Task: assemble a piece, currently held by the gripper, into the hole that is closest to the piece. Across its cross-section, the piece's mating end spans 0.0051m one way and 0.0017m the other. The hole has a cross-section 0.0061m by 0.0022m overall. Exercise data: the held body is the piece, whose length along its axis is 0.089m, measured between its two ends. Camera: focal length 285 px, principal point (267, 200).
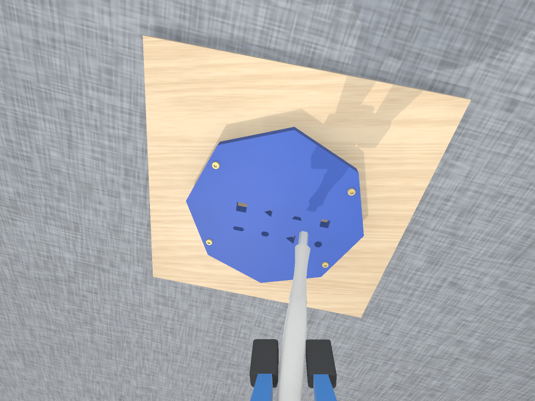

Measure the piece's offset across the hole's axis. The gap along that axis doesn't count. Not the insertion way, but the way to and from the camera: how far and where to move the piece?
1.5 mm closer to the camera

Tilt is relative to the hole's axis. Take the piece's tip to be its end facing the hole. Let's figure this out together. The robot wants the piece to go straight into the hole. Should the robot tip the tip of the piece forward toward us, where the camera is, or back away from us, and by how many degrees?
Back away from us, 8 degrees.

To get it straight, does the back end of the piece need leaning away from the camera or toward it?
Toward the camera

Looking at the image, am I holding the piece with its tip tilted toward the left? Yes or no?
No

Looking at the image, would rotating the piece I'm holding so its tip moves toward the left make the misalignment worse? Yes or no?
No

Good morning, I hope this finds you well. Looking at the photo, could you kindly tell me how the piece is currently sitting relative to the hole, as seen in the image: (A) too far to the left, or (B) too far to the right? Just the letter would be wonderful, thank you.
B
